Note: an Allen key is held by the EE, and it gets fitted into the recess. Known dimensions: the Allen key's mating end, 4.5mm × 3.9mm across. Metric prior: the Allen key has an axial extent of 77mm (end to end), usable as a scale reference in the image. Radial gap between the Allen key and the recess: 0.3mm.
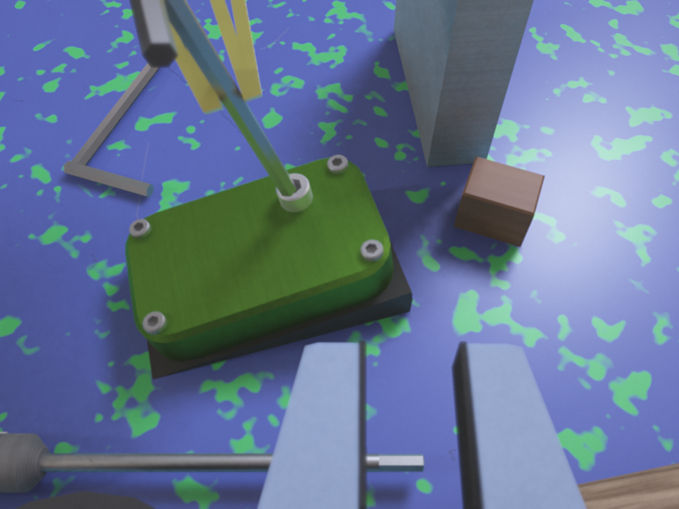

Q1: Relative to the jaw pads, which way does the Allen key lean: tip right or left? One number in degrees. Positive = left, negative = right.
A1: -8
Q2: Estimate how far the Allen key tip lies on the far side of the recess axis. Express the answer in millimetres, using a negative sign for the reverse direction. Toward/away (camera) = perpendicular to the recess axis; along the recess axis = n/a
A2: -3.0
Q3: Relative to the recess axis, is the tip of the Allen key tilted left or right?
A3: Right
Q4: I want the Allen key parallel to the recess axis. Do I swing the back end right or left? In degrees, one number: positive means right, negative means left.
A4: 8
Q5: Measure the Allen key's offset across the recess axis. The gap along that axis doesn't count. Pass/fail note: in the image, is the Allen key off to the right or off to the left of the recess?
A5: Off to the left
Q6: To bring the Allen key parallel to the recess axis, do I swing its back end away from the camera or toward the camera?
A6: Away
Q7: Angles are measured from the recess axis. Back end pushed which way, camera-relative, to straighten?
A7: Away from the camera.
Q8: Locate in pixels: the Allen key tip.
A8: (288,190)
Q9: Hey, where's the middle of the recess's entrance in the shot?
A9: (292,186)
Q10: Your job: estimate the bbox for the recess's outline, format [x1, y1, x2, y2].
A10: [283, 178, 301, 193]
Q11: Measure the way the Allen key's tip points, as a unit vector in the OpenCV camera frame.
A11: [0.24, 0.41, 0.88]
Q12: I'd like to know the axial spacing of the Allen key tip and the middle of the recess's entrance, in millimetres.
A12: 2.5 mm
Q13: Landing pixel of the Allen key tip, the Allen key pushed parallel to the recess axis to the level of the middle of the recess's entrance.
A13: (290,196)
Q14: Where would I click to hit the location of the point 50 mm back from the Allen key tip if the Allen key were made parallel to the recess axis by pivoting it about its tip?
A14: (232,24)
